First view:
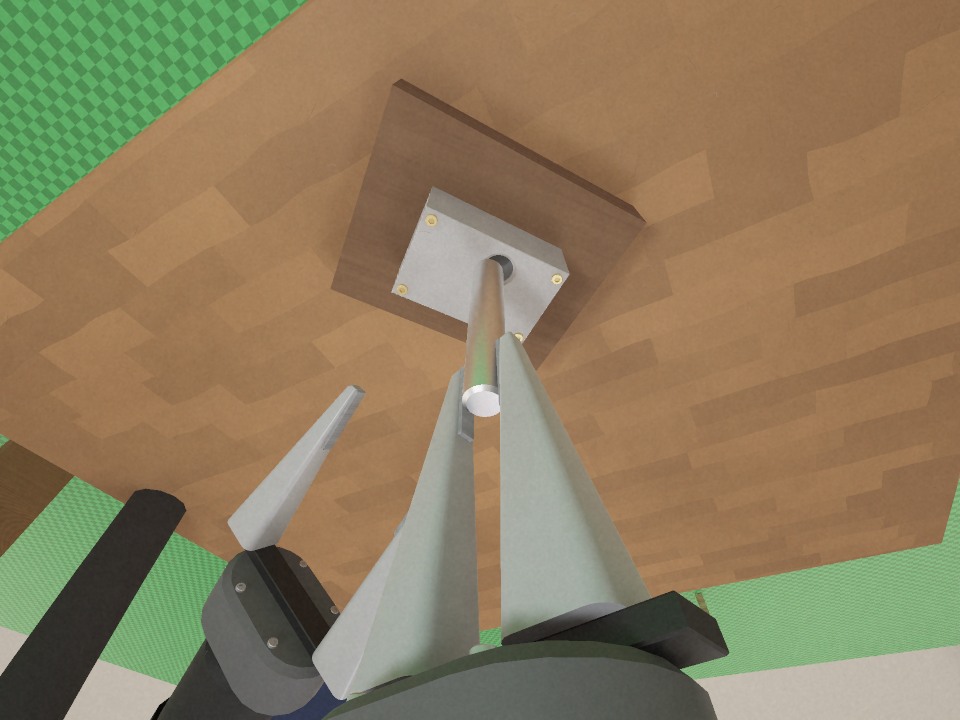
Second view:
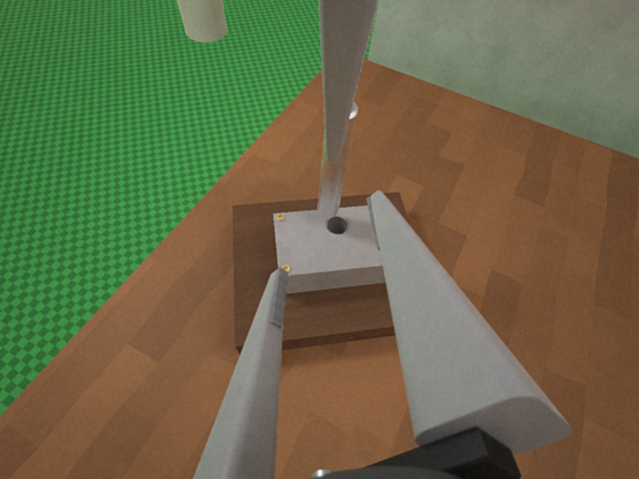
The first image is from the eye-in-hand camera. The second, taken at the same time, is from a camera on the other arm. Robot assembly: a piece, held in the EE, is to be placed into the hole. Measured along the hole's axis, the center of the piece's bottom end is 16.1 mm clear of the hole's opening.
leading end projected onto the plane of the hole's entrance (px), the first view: x=487, y=258
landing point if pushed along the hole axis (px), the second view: x=326, y=221
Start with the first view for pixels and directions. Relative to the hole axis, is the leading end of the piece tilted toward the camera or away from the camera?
toward
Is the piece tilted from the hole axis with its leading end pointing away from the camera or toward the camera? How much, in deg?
toward, 2 deg
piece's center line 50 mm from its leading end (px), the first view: x=486, y=324
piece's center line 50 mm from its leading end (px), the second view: x=333, y=168
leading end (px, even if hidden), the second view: x=327, y=209
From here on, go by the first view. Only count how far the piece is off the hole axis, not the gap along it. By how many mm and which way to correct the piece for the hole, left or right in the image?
6.0 mm right
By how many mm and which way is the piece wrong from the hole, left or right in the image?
6.0 mm left
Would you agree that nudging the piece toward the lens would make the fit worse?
Yes
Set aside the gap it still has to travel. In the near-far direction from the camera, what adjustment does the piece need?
Move it farther from the camera.
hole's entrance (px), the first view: x=498, y=270
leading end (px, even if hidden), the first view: x=487, y=271
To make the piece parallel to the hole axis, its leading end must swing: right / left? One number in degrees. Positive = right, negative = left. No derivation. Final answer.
-1
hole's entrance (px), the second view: x=337, y=223
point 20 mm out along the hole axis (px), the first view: x=499, y=286
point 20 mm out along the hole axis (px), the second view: x=340, y=209
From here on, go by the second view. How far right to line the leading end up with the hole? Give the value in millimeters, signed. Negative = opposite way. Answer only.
9.5
